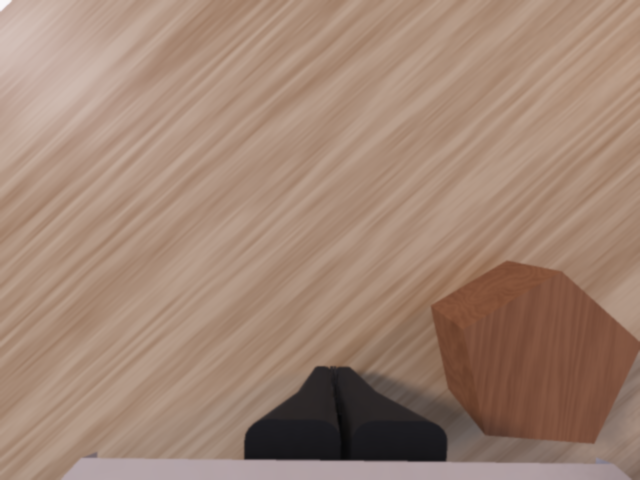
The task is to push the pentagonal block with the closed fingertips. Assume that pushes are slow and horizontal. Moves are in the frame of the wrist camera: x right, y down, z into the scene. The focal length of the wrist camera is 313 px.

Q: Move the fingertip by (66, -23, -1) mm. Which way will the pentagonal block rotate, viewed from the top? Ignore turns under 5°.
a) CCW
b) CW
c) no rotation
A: b
